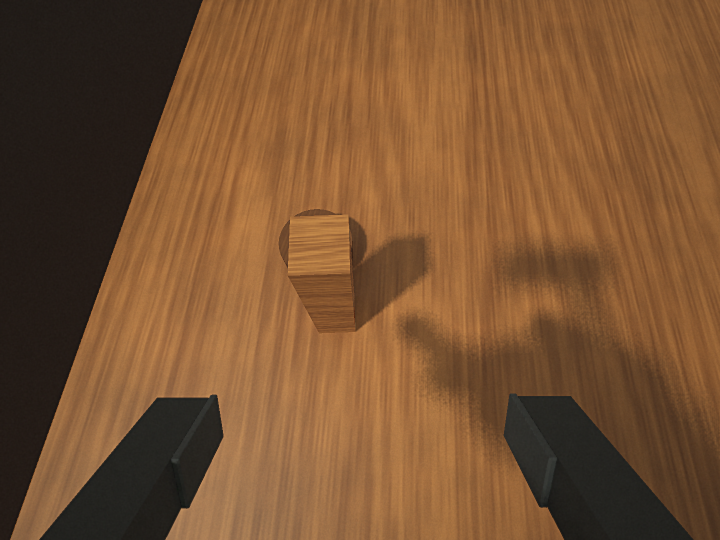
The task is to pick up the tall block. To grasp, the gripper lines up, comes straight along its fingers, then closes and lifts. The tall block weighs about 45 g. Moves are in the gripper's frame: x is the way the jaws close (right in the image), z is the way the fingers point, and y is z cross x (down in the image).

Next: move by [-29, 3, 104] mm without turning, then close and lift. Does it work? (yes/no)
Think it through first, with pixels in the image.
Open fingertips: [240, 280] and [373, 280]
Their height above the table: 70 mm
Way in: clear.
The fingers overlap it by 27 mm from their tips.
Width at the pads: 27 mm
Once gripped, the pads press on it head-on.
Weight: about 45 g
Center of mass: [330, 287]
The pads can hold that.
Answer: yes

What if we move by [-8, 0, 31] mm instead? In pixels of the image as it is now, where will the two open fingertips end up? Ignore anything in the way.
[231, 348] and [443, 347]

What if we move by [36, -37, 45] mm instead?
[367, 228] and [578, 226]

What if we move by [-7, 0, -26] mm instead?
[124, 520] and [522, 519]

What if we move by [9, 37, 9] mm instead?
[277, 496] and [508, 495]
